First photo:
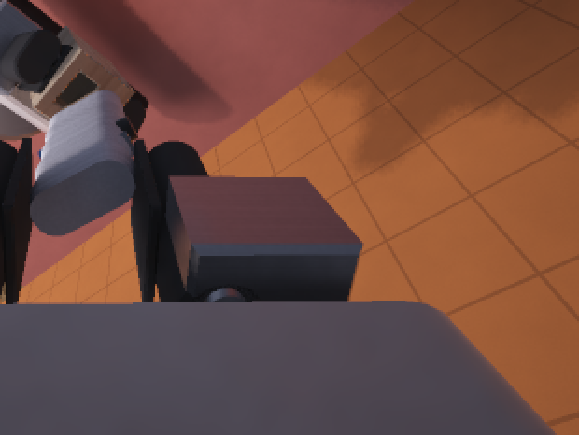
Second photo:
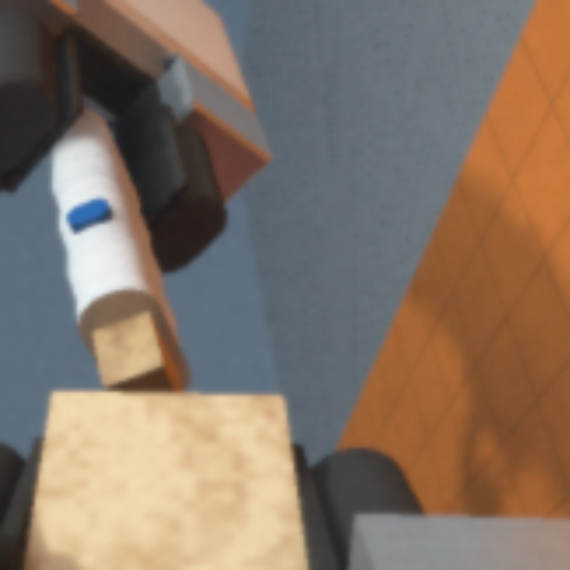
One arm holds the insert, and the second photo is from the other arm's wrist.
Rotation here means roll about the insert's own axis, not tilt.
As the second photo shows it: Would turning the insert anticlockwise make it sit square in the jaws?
Yes
